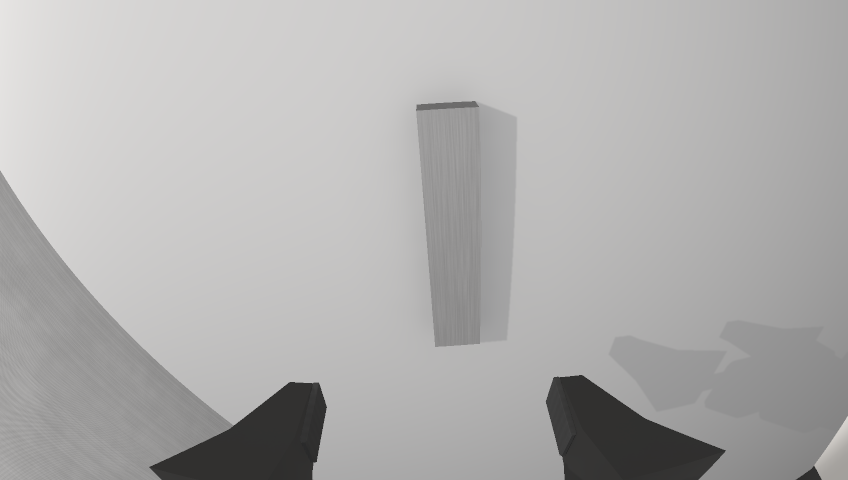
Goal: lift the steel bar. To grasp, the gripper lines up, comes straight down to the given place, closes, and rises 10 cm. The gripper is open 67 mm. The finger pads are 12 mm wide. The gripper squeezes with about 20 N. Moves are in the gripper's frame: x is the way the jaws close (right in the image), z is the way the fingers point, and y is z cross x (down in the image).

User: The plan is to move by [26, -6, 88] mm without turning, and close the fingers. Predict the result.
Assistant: It's held firmly, and lifts cleanly.

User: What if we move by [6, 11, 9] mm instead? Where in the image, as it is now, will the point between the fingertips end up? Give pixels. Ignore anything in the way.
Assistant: [455, 395]

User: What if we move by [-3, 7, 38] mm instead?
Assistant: [425, 325]

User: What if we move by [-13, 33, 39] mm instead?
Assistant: [403, 370]

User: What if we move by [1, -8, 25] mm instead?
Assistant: [438, 318]

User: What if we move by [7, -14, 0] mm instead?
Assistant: [463, 362]

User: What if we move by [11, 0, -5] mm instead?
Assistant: [477, 408]

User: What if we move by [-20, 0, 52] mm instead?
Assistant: [381, 288]
